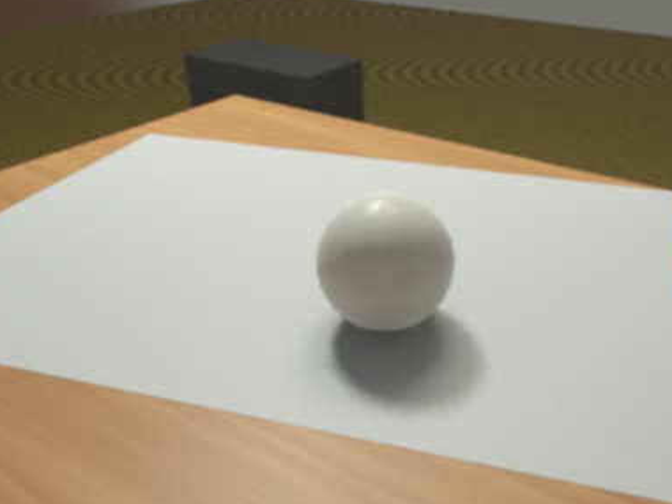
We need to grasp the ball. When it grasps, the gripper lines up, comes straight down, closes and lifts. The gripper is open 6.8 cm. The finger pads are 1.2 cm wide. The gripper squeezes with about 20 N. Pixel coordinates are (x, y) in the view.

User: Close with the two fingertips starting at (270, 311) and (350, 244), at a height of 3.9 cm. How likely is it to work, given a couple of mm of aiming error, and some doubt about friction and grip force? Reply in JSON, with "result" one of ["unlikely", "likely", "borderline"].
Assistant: {"result": "unlikely"}
